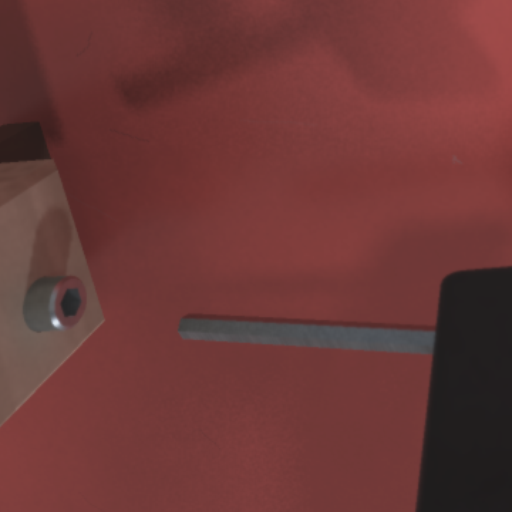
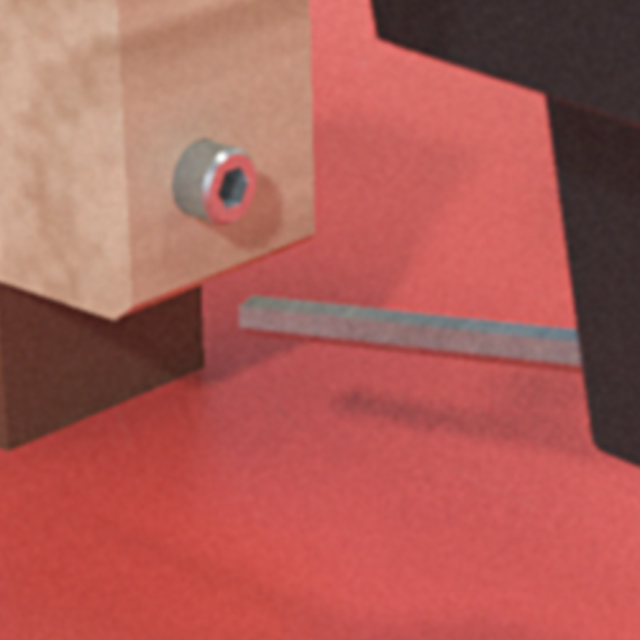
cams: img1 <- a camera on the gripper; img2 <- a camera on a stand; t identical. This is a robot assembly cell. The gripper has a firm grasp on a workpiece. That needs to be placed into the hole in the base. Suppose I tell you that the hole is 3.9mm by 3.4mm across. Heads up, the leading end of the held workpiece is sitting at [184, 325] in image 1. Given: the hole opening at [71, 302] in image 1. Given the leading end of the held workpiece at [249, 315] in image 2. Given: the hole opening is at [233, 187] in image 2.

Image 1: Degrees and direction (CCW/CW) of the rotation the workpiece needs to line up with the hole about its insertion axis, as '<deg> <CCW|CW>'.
17 CW
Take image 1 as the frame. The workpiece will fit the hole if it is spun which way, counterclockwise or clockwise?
clockwise
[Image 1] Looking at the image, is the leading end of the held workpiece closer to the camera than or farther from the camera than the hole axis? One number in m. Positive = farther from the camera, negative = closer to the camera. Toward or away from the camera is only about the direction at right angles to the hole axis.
+0.0100
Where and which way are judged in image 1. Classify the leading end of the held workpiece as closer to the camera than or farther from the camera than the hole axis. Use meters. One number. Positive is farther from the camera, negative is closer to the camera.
+0.0100
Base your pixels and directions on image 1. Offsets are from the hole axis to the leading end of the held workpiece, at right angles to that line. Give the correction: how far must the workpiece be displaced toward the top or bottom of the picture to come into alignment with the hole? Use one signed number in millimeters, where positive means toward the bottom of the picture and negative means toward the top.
-3.6 mm
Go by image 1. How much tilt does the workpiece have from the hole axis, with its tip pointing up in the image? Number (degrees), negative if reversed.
+5
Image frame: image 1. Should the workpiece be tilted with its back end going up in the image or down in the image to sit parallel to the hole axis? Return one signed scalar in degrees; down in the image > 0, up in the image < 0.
-5
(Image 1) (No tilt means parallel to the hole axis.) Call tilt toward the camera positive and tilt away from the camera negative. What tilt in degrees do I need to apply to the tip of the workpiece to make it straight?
+8°
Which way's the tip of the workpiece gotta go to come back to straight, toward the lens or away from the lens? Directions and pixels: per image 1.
Toward
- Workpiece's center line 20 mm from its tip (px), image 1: [315, 333]
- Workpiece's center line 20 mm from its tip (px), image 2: [438, 335]
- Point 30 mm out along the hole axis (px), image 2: [512, 269]
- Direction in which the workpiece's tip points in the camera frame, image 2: [-0.75, -0.16, 0.64]
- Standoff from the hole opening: 0.0097 m
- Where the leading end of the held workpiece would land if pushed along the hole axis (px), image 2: [164, 287]
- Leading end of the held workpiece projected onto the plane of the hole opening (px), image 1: [119, 329]
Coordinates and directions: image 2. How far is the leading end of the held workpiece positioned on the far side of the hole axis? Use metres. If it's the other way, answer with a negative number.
-0.0047
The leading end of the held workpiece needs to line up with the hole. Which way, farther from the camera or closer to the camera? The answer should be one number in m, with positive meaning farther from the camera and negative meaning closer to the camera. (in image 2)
+0.0047
